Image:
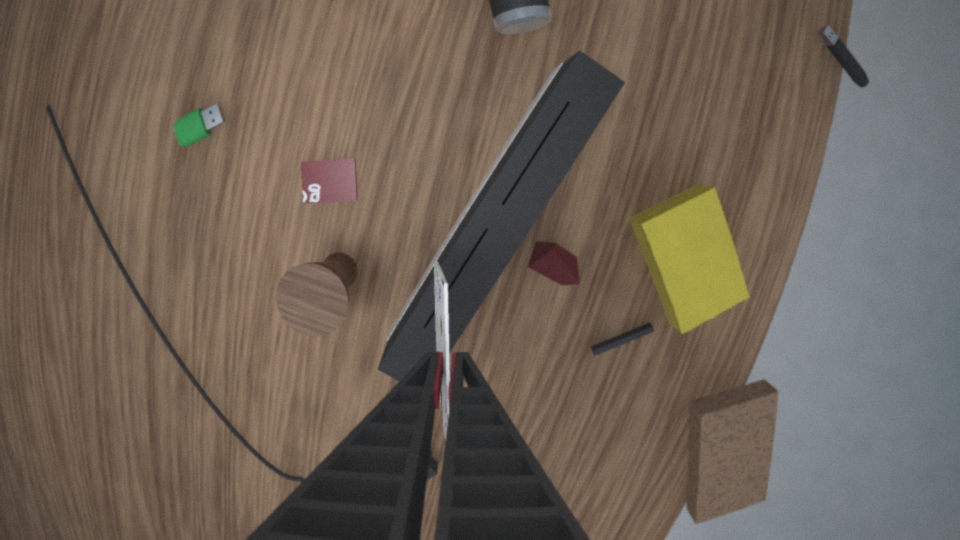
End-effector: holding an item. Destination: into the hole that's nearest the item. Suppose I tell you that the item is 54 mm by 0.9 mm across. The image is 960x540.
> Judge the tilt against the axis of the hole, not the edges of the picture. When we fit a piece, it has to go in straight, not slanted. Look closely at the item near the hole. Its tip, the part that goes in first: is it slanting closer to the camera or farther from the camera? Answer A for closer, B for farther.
B

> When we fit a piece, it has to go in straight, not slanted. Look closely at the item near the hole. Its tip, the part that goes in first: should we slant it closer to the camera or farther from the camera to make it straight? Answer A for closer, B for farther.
A

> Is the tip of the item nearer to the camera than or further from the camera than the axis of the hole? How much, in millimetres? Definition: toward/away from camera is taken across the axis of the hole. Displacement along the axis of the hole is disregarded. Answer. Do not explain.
14.9 mm further

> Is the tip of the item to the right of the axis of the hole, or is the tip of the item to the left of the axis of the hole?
Left

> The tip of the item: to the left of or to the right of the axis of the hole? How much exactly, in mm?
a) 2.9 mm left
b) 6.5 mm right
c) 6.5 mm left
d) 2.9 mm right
c

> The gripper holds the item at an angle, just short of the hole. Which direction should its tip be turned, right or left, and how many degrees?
Right, 4 degrees

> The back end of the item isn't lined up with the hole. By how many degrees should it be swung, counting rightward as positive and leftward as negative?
-4°

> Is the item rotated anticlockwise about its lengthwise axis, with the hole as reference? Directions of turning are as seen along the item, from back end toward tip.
Yes

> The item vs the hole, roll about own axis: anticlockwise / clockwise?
Anticlockwise
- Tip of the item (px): (436, 320)
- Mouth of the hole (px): (454, 279)
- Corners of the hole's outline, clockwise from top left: (484, 230), (487, 231), (426, 326), (424, 325)
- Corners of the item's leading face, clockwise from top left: (433, 261), (436, 260), (439, 377), (437, 377)
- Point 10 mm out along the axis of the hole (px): (454, 285)
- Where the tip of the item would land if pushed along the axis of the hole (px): (437, 309)
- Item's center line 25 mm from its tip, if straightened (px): (433, 342)
